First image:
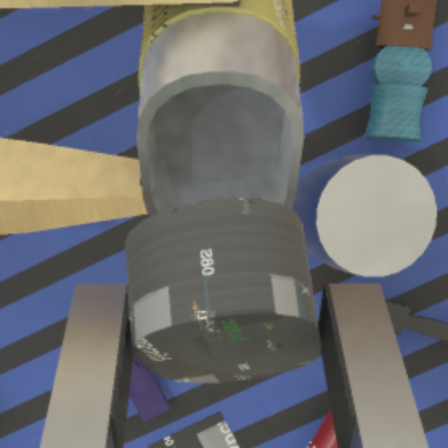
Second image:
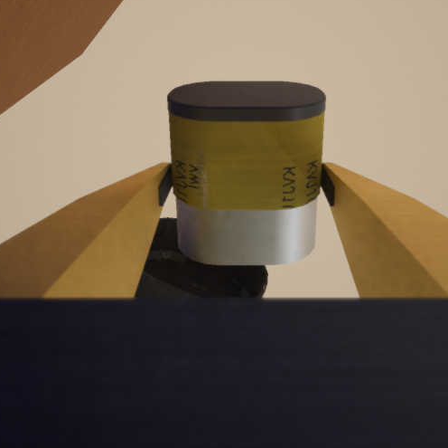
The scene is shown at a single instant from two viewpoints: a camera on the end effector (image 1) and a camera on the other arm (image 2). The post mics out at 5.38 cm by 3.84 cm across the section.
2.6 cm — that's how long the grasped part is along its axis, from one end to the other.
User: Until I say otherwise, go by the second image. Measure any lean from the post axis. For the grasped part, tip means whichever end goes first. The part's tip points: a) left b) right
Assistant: b
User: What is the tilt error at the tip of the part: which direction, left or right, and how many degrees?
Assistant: Right, 17°
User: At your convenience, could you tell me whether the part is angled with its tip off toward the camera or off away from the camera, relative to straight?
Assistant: Toward
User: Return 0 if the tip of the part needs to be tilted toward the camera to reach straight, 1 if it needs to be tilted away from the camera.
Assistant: 1
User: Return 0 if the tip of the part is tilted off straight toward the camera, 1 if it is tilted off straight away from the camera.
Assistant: 0
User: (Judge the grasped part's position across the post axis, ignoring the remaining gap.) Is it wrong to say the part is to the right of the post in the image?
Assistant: Yes
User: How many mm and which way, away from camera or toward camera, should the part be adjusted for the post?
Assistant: 1.6 mm toward the camera.
